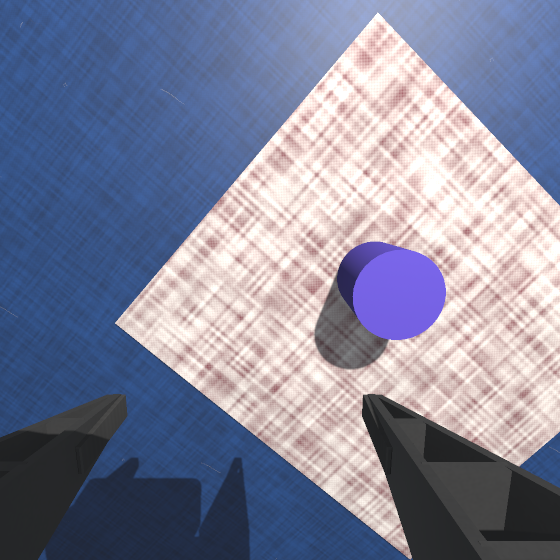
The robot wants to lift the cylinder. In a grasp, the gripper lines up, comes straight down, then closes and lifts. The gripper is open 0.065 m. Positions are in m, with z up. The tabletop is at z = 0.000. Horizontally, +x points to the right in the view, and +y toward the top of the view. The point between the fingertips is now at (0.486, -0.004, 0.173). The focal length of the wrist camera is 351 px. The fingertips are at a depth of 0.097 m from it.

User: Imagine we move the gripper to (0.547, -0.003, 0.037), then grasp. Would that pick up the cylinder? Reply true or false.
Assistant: false
